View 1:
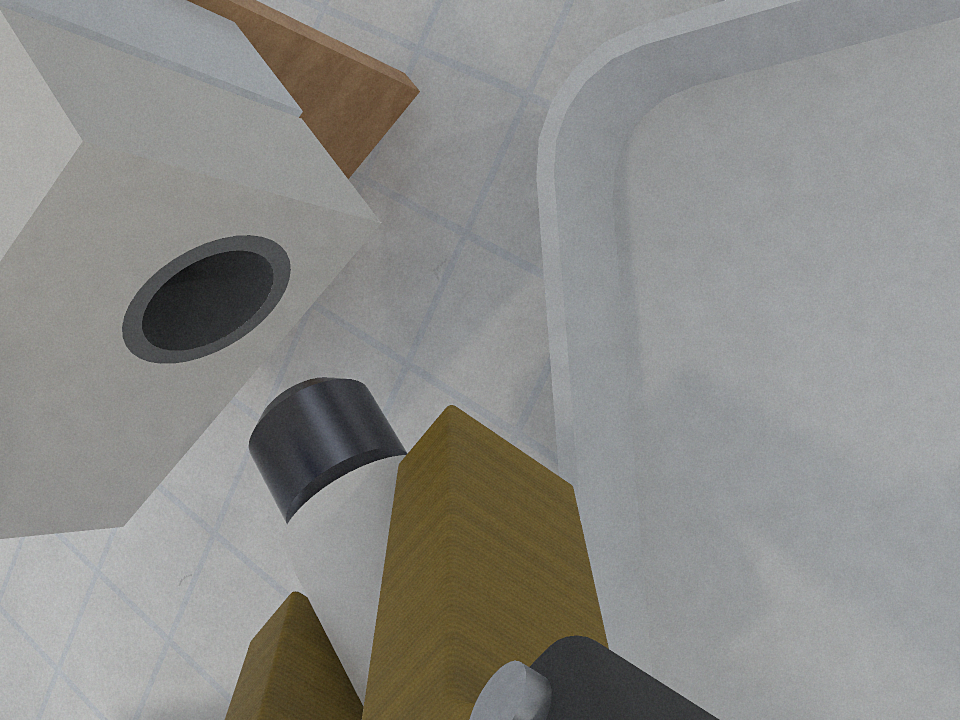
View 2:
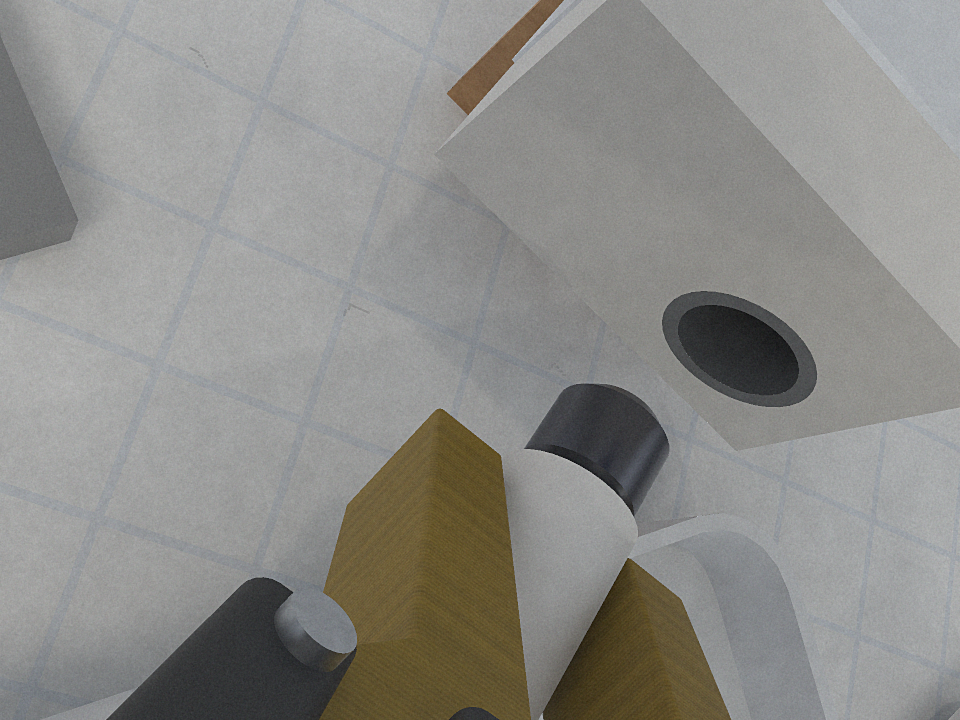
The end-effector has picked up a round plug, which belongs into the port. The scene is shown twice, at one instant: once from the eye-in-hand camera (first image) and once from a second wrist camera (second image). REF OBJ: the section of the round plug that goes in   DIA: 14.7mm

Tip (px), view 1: [302, 407]
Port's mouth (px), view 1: [209, 301]
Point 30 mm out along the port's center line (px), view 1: [353, 525]
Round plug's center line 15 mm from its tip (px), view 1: [363, 515]
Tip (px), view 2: [620, 414]
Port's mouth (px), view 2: [736, 351]
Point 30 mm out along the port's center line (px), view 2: [615, 555]
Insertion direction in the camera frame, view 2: [0.53, -0.72, 0.45]
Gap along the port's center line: 11 mm
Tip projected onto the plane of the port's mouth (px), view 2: [663, 347]
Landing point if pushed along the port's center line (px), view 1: [254, 334]

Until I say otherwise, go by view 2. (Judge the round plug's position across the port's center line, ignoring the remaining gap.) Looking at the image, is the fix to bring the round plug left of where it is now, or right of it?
The fix is to bring it right.

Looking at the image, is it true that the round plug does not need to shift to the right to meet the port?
No

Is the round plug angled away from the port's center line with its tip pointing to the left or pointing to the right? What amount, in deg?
Left, 1°

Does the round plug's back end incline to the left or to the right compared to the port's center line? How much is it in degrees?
Right, 1°

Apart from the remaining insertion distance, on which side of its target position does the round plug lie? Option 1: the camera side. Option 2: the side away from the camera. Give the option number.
2

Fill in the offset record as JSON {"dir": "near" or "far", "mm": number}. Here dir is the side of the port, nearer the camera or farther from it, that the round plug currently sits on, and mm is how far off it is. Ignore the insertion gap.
{"dir": "far", "mm": 7}

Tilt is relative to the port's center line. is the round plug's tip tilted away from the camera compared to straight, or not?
yes

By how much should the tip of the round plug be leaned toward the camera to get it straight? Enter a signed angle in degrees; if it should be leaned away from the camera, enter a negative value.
5°

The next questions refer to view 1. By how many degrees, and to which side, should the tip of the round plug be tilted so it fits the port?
3° to the left
